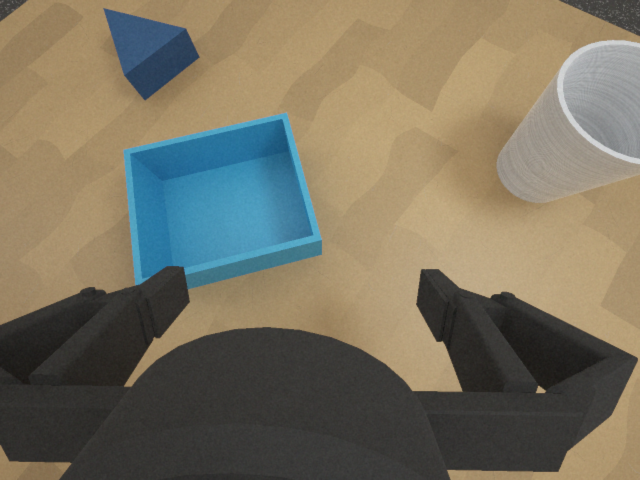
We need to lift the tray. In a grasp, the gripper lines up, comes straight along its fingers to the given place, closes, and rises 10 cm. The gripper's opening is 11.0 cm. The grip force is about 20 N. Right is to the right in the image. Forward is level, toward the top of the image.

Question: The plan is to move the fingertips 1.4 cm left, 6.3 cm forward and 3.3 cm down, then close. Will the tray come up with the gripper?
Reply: Yes

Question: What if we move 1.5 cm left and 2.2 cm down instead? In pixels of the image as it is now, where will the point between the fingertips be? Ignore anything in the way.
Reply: (278, 290)

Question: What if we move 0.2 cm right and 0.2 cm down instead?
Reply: (305, 286)
